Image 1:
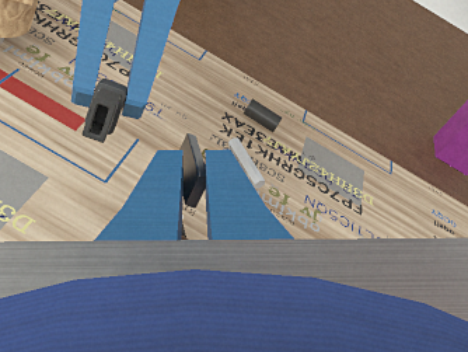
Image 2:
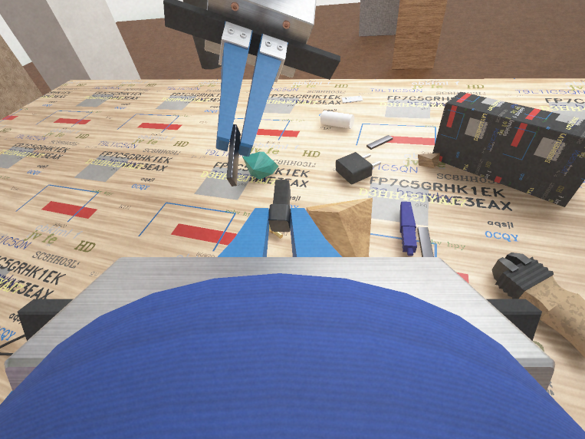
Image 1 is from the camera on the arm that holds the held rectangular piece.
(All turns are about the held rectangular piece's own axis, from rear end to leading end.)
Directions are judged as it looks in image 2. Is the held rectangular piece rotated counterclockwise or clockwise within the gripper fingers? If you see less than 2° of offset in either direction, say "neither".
counterclockwise
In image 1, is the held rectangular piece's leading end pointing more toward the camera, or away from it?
away
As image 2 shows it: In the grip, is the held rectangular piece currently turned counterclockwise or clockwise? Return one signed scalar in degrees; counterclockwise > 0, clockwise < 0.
26
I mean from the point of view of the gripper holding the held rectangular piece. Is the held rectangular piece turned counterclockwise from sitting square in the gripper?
no
